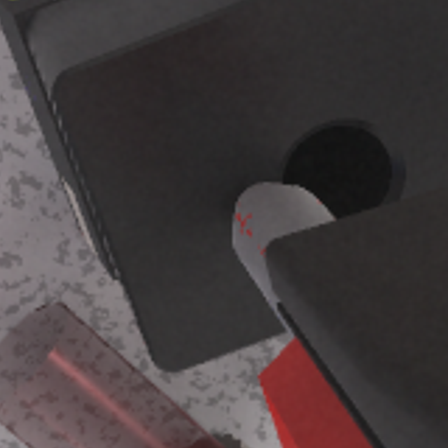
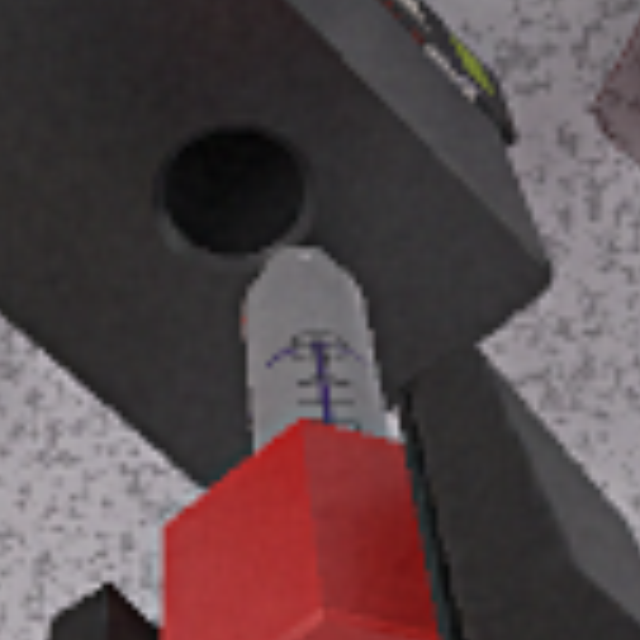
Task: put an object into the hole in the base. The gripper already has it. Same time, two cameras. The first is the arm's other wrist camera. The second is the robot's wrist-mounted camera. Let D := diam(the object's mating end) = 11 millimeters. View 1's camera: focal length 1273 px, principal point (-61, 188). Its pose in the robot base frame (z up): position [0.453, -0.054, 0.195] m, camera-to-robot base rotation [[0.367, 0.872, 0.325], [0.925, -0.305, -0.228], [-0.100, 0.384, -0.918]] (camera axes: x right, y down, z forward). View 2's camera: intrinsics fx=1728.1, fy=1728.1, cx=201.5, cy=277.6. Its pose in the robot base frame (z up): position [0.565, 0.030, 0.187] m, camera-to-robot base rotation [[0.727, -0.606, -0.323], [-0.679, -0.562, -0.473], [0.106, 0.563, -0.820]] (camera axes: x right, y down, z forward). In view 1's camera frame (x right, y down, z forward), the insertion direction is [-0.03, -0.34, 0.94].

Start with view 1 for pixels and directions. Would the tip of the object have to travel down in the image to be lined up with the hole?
no
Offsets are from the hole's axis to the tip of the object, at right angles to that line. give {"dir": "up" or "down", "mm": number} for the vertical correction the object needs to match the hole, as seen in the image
{"dir": "up", "mm": 2.9}
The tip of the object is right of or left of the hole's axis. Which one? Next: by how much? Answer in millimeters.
9.4 mm left
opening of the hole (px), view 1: (340, 181)
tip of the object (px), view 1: (263, 209)
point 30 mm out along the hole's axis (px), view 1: (442, 283)
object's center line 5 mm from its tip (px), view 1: (275, 225)
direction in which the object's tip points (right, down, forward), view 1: [-0.04, -0.34, 0.94]
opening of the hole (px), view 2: (234, 199)
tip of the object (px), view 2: (299, 277)
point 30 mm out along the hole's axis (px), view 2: (243, 366)
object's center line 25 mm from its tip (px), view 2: (318, 421)
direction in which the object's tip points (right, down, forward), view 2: [-0.01, -0.47, 0.88]
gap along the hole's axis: 1.4 mm
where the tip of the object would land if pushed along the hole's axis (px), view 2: (298, 271)
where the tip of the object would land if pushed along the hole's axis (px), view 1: (260, 205)
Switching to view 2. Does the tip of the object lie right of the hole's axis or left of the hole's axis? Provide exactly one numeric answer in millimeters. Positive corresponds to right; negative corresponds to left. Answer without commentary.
5.5
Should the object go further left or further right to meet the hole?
left
